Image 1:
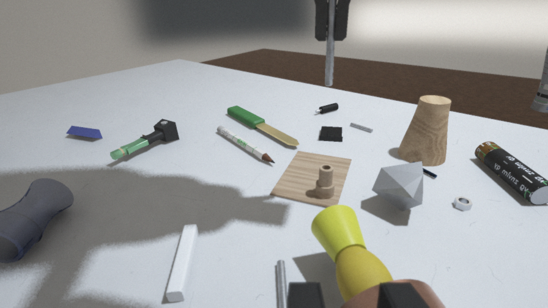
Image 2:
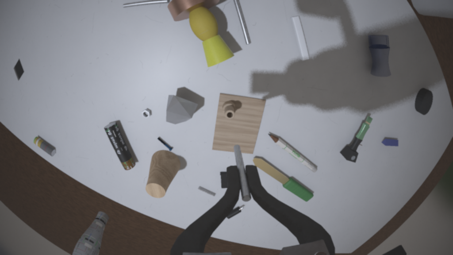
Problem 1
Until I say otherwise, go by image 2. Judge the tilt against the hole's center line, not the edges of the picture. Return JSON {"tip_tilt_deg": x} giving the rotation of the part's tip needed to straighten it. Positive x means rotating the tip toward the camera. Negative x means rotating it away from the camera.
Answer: {"tip_tilt_deg": 1.8}
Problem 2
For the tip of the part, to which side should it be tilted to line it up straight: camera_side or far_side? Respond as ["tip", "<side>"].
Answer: ["tip", "camera_side"]
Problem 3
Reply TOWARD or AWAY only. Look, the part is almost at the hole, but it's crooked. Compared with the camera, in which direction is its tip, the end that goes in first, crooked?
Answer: AWAY
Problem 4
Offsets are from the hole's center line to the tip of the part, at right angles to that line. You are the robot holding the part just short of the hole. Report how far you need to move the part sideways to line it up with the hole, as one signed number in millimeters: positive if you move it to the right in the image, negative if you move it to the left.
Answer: -1.8 mm
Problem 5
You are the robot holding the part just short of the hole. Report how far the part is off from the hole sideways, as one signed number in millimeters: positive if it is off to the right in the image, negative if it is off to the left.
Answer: +1.8 mm
